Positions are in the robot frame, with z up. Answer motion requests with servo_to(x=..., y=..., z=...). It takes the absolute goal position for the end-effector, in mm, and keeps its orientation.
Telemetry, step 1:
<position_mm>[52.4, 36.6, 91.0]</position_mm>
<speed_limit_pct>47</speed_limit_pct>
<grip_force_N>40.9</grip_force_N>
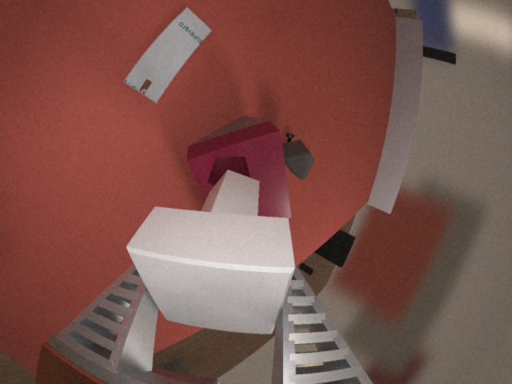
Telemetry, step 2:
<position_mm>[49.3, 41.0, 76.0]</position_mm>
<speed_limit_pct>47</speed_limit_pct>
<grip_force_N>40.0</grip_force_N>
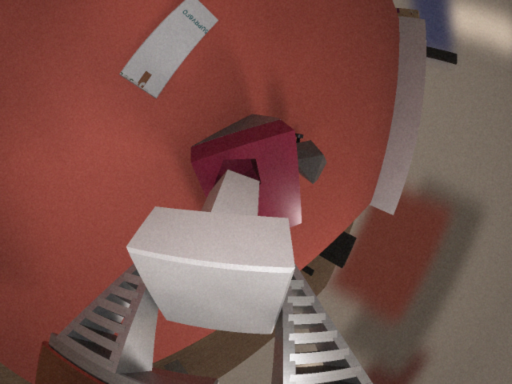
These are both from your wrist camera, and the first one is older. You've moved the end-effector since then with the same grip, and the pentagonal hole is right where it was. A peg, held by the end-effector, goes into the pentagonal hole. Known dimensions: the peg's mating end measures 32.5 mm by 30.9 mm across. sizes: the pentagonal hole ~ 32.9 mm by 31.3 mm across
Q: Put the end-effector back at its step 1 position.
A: servo_to(x=52.4, y=36.6, z=91.0)
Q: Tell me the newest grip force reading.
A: 40.0 N
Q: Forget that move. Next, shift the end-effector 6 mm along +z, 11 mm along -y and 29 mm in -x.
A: servo_to(x=20.3, y=30.0, z=82.0)
